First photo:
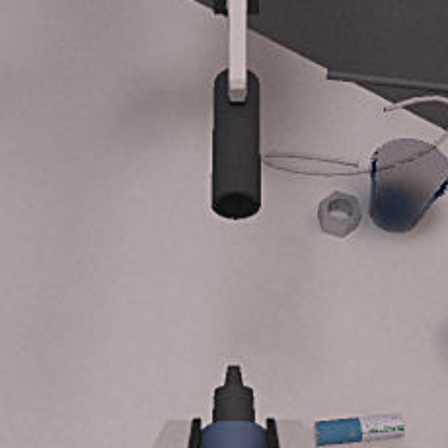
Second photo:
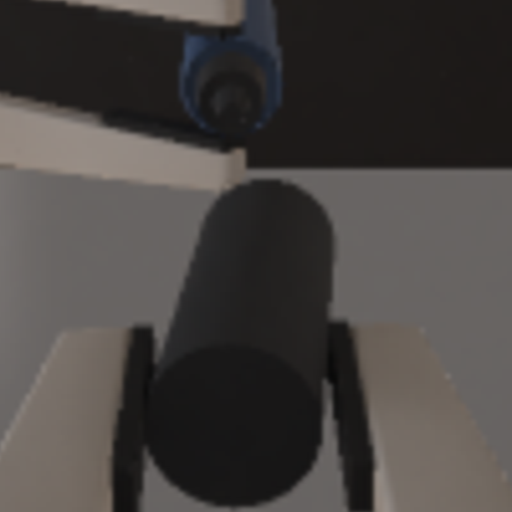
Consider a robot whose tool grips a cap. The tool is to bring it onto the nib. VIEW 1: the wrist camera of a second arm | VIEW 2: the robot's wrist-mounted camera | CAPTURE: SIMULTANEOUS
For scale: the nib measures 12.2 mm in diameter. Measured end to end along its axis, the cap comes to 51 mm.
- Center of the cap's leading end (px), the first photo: (236, 206)
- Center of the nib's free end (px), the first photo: (233, 367)
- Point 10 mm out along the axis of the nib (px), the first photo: (233, 336)
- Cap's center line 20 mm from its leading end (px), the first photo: (236, 156)
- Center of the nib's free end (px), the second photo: (231, 113)
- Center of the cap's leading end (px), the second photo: (267, 242)
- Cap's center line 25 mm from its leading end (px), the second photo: (252, 320)
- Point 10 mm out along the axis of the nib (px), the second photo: (231, 130)
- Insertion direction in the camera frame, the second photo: [-0.02, -0.30, 0.95]
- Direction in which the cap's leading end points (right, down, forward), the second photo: [0.07, -0.31, 0.95]
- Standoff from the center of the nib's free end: 61.0 mm
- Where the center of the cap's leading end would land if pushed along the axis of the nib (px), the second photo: (259, 118)
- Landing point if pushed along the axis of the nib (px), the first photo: (236, 373)

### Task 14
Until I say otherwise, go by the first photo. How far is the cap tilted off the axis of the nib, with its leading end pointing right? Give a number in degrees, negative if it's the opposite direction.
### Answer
0

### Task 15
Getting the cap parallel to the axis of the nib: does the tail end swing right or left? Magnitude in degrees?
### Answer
0°

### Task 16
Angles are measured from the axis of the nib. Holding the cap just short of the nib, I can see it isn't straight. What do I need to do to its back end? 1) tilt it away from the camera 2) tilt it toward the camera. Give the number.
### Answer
1

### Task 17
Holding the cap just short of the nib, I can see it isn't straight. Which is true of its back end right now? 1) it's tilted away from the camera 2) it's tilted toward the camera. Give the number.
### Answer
2

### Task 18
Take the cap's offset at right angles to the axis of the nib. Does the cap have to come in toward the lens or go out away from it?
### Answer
in

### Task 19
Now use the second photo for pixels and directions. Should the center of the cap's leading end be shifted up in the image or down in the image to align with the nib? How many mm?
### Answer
0.7 mm up

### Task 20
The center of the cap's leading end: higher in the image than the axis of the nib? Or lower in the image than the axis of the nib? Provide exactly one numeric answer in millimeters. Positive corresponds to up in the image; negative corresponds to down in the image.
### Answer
-0.7
